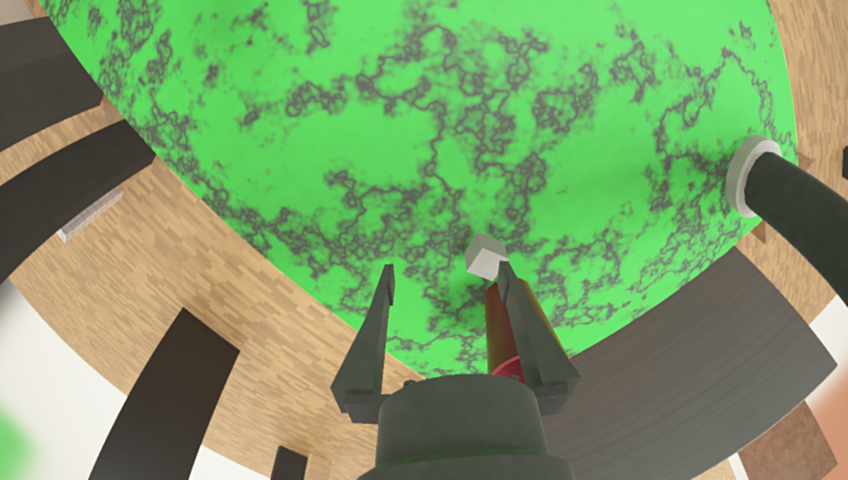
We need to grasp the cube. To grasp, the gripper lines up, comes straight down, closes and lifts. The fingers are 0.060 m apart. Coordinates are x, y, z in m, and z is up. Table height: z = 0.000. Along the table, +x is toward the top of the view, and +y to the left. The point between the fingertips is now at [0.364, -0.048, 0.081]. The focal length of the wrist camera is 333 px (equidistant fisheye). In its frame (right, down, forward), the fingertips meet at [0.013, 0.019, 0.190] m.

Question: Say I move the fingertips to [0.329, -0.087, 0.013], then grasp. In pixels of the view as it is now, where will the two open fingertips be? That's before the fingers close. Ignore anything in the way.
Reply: [451, 256] and [523, 254]

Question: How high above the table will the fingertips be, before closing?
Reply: 0.013 m

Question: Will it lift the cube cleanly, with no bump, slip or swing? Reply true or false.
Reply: true

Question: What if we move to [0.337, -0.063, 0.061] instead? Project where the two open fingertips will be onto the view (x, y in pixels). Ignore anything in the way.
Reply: [420, 286] and [508, 283]

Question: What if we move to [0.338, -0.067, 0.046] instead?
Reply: [426, 272] and [509, 269]

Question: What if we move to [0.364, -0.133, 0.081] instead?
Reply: [537, 272] and [620, 267]

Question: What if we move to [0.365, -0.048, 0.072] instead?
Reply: [395, 263] and [495, 261]

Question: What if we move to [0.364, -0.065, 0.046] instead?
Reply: [424, 241] and [513, 239]

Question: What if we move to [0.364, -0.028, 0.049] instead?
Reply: [367, 244] and [459, 241]
